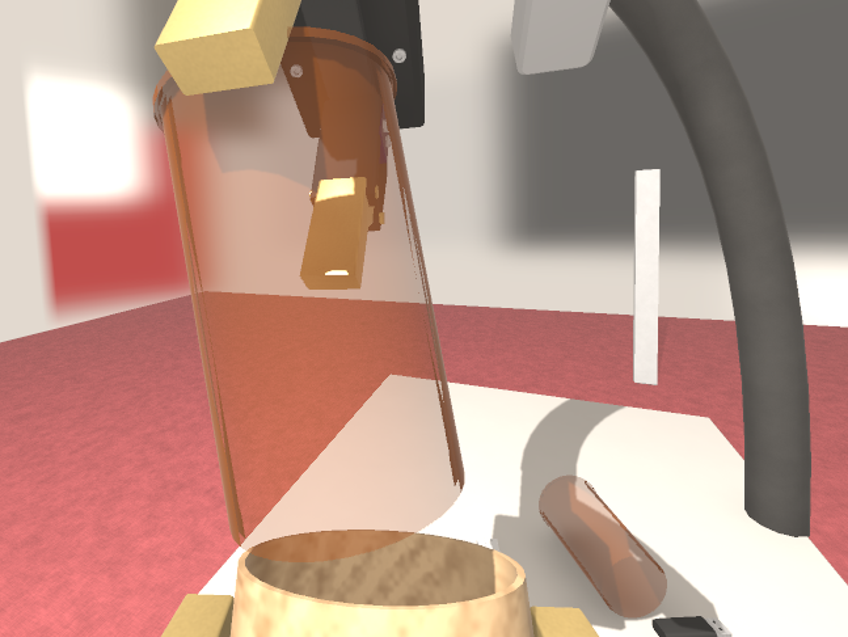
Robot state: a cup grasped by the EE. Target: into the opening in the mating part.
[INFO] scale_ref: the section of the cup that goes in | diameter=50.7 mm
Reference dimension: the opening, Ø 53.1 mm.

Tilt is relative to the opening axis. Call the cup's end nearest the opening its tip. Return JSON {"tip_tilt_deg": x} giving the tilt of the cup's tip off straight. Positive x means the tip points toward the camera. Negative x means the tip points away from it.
{"tip_tilt_deg": -18}

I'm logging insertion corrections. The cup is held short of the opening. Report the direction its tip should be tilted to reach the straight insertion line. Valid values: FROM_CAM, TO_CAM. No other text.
TO_CAM

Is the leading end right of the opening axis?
no

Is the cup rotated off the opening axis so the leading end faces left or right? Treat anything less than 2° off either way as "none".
right

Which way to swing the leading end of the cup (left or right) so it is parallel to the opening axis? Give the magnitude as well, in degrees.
left, 11°
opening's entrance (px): (377, 557)
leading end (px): (348, 486)
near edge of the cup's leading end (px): (352, 556)
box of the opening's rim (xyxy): [246, 530, 516, 606]
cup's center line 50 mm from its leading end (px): (308, 264)
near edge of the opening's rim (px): (384, 605)
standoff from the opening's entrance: 12.3 mm
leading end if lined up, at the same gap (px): (377, 487)
